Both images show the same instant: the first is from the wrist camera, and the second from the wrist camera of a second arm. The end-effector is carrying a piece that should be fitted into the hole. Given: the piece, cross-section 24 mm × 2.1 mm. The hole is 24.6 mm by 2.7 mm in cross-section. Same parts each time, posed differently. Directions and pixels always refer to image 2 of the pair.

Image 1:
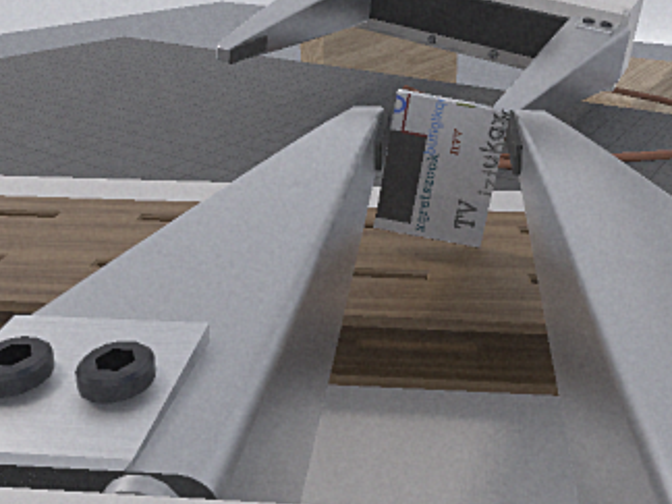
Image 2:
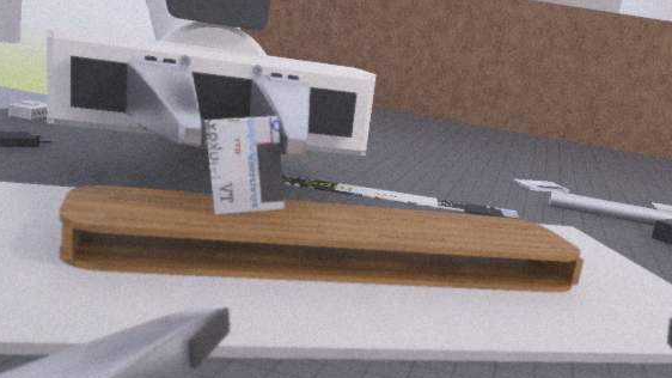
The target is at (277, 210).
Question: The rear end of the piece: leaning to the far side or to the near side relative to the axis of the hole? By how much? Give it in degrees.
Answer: 1° to the near side

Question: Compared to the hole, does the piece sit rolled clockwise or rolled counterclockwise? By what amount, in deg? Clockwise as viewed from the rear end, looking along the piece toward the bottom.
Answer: 0°

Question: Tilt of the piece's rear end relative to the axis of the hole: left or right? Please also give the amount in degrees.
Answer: 9° left
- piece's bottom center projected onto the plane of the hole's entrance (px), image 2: (249, 217)

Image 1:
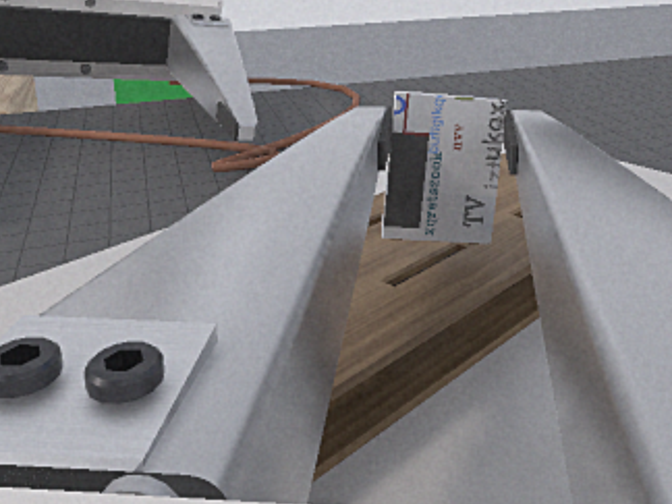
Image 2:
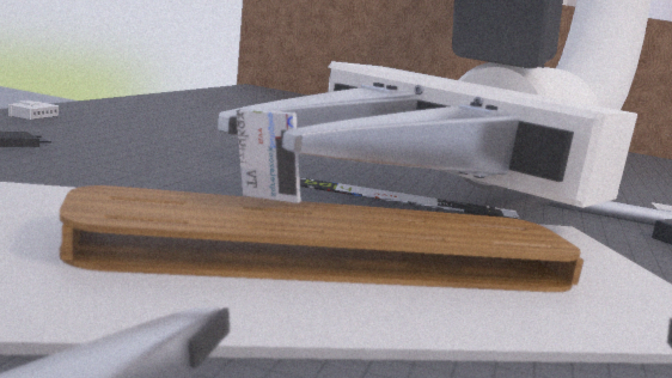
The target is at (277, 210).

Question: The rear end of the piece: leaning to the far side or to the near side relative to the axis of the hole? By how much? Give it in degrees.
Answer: 2° to the near side

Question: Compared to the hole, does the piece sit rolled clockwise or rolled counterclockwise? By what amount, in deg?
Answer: 41° clockwise

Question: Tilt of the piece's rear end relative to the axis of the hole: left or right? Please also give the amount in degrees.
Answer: 9° left
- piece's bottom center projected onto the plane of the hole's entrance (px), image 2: (270, 209)
